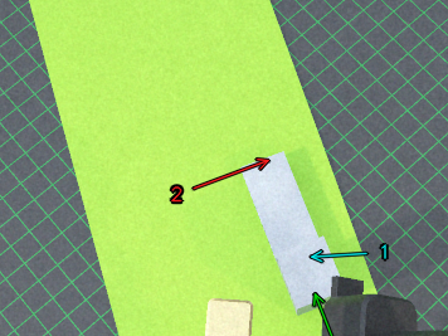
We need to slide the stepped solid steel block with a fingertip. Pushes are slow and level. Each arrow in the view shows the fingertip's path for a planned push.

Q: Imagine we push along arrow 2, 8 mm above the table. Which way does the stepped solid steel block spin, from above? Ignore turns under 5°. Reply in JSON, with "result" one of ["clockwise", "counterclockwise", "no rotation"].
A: {"result": "clockwise"}
